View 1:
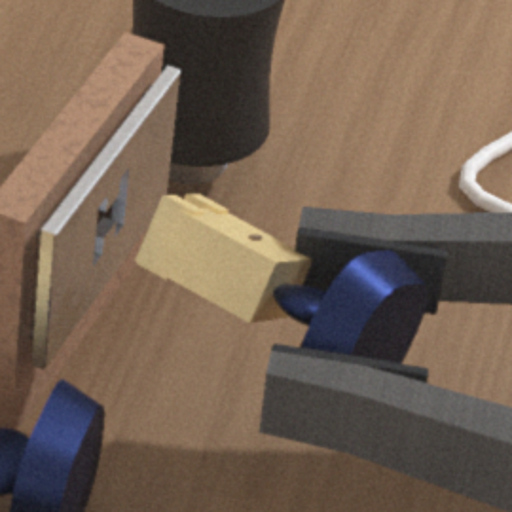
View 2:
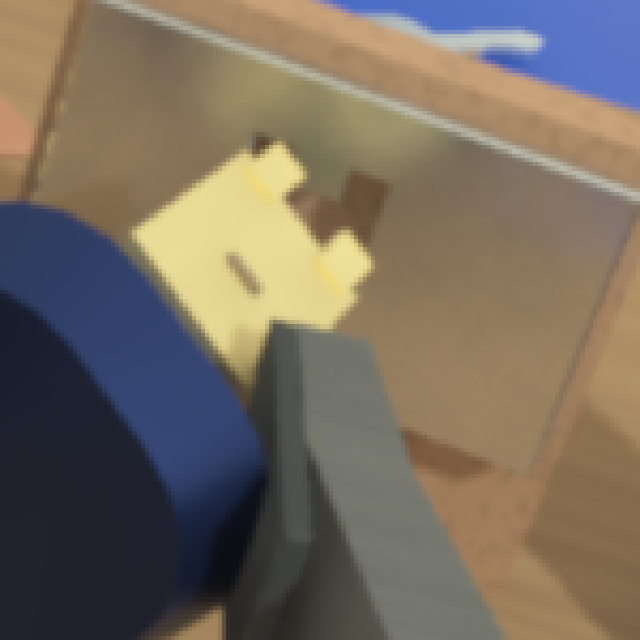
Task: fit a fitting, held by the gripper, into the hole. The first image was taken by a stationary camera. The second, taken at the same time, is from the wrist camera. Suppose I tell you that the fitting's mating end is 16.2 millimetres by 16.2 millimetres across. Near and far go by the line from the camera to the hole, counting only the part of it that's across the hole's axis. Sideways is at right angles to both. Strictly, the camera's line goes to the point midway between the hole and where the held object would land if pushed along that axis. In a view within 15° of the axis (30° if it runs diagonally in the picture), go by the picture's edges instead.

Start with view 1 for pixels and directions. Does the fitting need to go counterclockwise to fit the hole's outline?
Yes

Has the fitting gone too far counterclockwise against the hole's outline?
No

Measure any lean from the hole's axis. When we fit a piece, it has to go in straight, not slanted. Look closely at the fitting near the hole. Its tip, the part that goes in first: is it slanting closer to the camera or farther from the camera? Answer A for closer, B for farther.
B

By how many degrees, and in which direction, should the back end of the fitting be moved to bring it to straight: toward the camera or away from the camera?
9°, away from the camera

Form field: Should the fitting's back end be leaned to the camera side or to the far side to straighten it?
The back end should be leaned 9° to the far side.

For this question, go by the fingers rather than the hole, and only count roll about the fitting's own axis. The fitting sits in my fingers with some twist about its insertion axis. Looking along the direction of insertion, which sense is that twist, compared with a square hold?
Clockwise

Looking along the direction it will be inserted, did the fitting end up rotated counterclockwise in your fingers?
No

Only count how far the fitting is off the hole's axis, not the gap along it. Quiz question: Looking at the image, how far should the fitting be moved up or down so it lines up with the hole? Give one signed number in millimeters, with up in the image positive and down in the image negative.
-2 mm

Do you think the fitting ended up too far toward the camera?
Yes

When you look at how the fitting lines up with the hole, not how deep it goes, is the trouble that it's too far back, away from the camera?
No

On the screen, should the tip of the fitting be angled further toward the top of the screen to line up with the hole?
No

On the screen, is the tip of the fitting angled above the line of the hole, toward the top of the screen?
Yes
